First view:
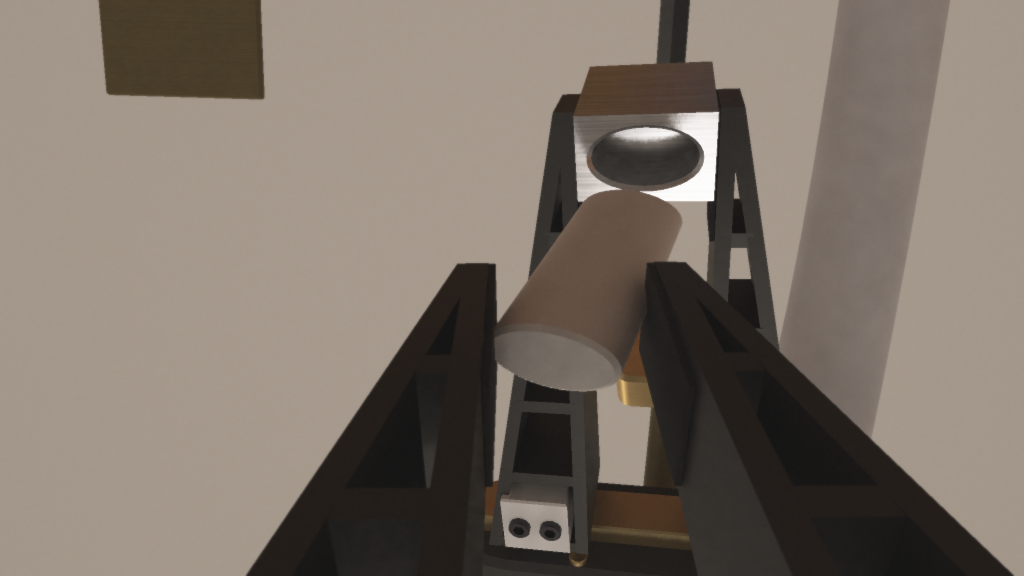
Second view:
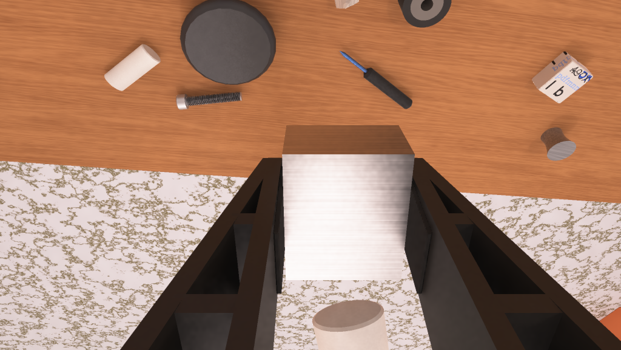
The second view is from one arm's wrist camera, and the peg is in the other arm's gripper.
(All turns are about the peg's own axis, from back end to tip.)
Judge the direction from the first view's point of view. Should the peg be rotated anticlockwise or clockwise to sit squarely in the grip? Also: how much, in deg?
0.4° clockwise

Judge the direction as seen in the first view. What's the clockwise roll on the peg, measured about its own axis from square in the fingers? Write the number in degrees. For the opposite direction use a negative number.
-0.4
